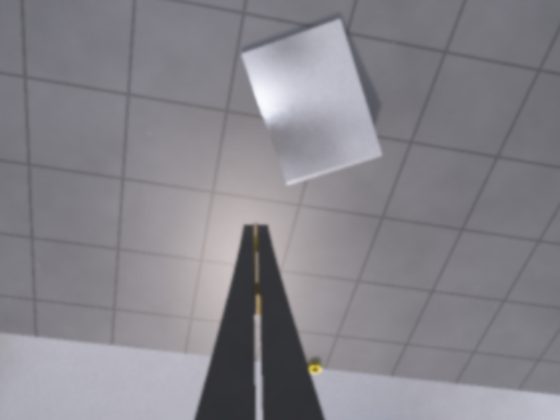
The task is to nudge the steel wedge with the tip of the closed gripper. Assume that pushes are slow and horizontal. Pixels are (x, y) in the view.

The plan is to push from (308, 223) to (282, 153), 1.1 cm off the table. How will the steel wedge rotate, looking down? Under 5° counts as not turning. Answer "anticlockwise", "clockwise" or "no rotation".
clockwise

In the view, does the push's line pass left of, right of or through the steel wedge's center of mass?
Left of it

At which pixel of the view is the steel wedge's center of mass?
(316, 117)
